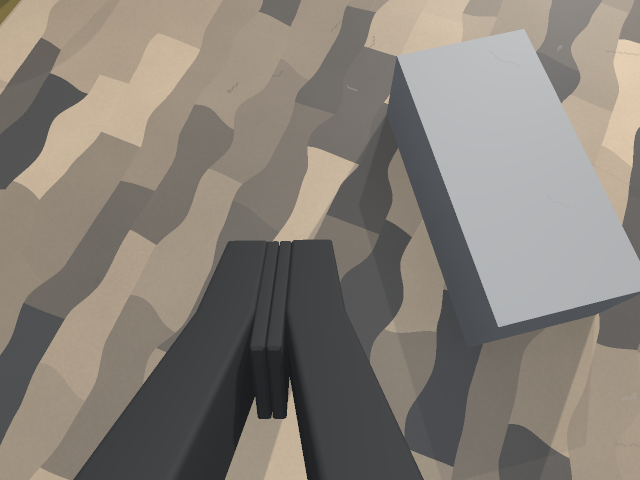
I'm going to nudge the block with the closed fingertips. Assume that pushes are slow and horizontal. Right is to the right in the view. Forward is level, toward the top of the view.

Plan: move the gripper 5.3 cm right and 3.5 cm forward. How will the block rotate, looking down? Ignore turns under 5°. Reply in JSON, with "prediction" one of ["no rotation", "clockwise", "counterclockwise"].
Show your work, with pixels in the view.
The push goes from (281, 272) to (498, 138).
In the view, it goes mostly right.
The center of mass is at (496, 185).
The push's line passes above the center of mass.
Pushing right, above the center of mass, turns it clockwise.
Answer: {"prediction": "clockwise"}

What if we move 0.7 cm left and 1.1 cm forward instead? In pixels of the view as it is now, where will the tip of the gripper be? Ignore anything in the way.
(251, 227)
